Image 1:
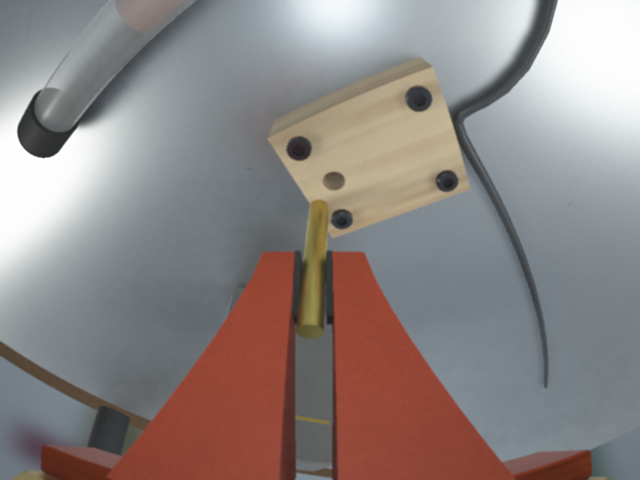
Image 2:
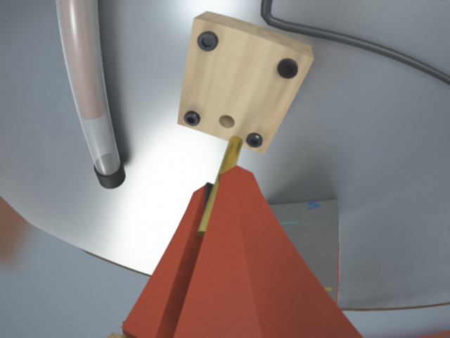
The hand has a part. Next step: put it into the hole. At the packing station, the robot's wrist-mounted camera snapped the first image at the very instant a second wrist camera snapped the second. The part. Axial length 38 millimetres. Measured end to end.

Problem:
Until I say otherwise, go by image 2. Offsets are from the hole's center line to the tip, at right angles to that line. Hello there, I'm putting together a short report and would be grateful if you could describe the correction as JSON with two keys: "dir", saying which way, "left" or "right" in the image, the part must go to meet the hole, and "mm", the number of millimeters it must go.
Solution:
{"dir": "left", "mm": 5.4}
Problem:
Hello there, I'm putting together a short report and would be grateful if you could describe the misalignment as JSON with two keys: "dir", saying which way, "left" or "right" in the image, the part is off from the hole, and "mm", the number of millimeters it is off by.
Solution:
{"dir": "right", "mm": 5.4}
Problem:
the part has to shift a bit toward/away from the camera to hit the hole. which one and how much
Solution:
toward, 6.9 mm
